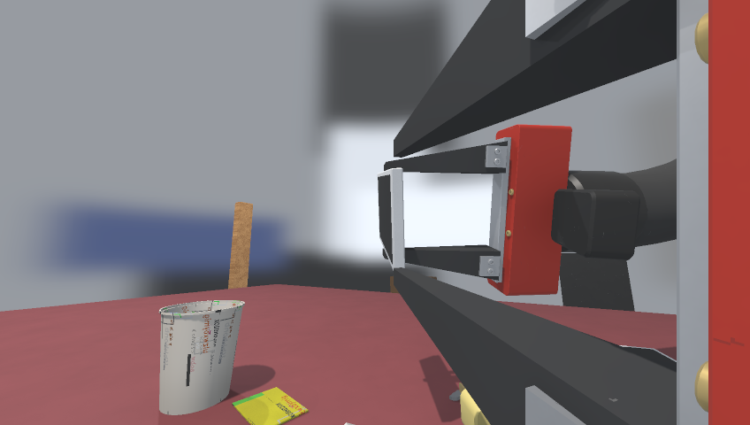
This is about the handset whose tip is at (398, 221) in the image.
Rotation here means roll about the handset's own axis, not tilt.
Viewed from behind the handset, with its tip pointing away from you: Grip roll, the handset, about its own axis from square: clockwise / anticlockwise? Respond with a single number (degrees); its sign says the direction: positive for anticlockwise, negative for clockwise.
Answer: -3
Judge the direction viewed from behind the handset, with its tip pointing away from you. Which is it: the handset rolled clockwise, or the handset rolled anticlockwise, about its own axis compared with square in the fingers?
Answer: clockwise
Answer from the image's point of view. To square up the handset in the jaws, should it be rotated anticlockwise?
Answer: no
